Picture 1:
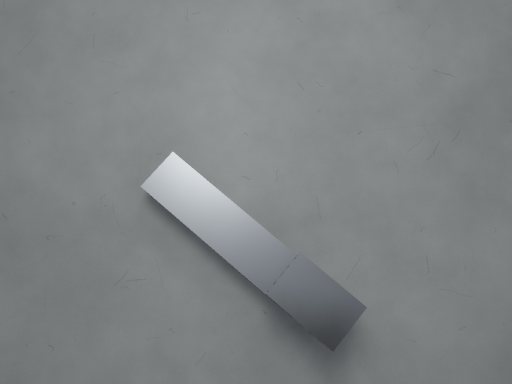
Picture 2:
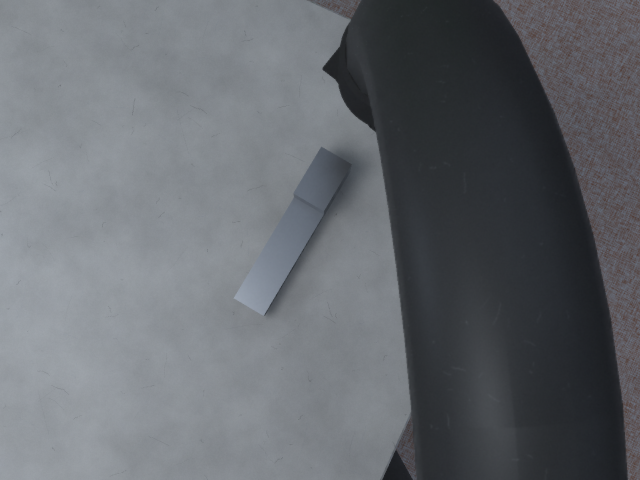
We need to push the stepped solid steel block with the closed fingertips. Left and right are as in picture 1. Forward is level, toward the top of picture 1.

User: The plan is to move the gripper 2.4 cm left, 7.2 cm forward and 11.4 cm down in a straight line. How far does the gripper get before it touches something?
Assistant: About 8.4 cm
